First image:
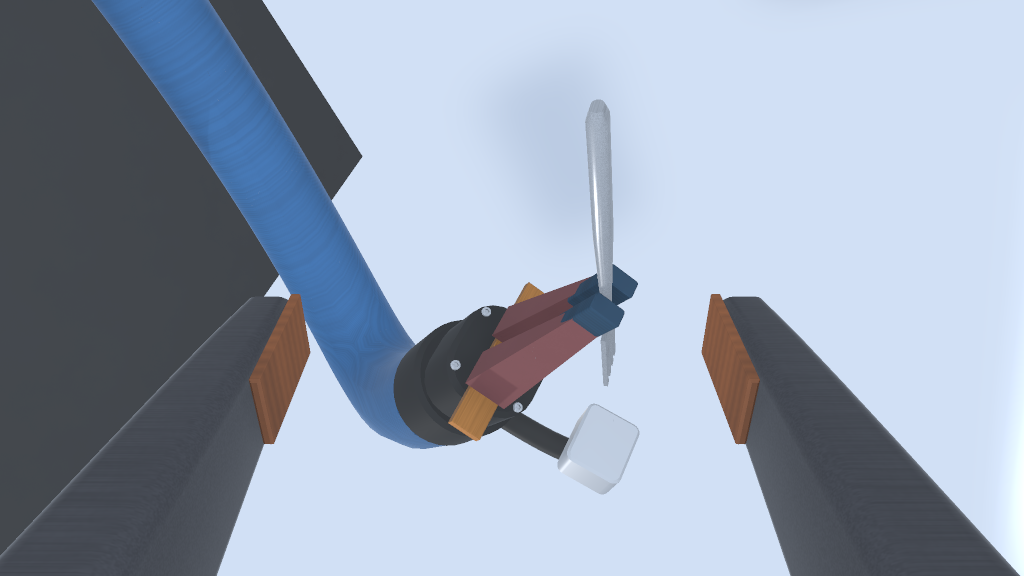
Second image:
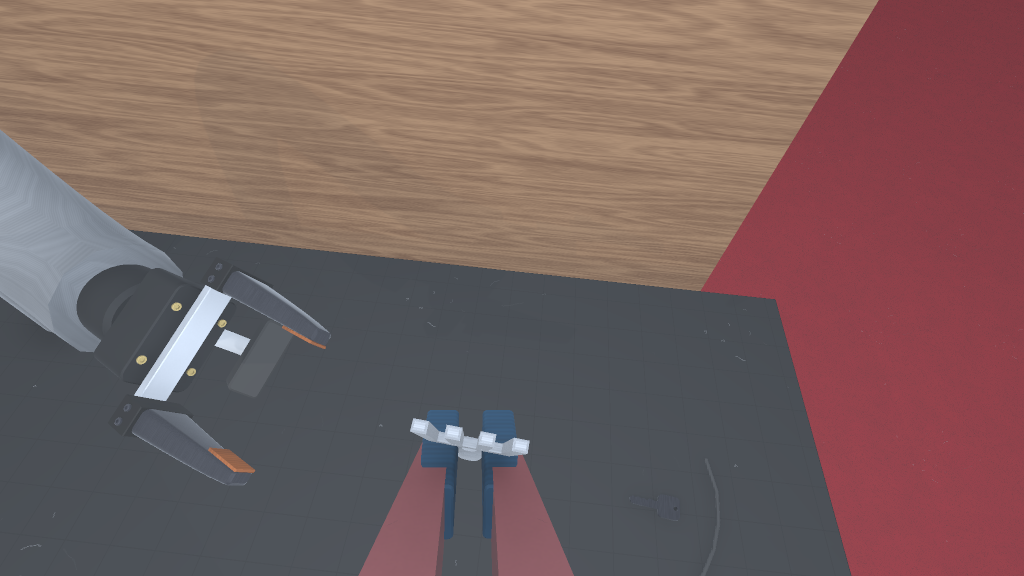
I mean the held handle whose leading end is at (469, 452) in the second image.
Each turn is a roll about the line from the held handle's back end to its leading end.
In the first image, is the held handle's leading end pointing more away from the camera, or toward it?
toward

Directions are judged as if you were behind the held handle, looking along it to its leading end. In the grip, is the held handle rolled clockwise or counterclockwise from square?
clockwise

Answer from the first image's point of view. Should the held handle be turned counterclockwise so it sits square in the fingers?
no
